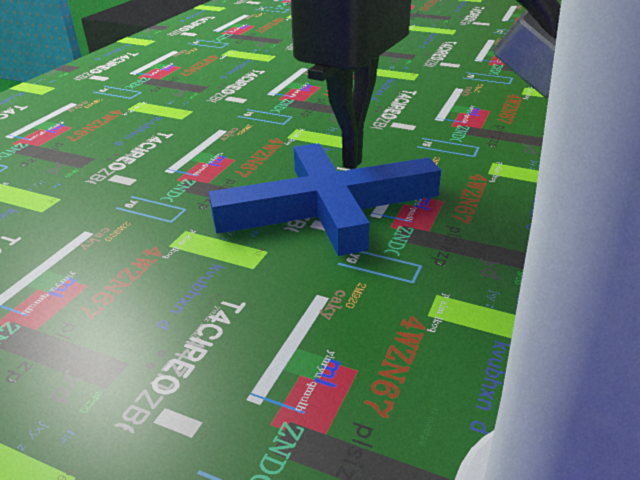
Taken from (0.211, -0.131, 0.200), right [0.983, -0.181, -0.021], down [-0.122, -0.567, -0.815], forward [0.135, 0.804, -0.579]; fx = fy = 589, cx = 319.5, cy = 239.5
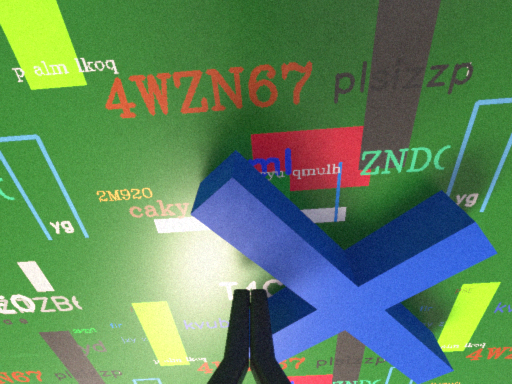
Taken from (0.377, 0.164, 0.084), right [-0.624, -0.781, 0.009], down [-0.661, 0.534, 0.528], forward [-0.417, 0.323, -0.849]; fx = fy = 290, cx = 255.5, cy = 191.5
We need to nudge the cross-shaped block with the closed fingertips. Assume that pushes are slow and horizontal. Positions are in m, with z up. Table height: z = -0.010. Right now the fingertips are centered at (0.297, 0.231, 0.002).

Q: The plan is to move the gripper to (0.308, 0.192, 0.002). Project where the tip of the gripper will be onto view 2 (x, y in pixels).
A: (312, 238)

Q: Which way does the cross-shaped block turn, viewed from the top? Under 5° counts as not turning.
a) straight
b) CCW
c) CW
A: c

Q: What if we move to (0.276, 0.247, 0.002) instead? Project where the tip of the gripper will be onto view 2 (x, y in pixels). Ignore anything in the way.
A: (250, 332)

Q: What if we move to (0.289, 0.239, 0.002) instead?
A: (246, 313)

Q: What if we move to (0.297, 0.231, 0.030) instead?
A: (247, 363)

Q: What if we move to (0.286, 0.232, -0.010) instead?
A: (262, 289)

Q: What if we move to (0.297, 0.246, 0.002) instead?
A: (223, 310)
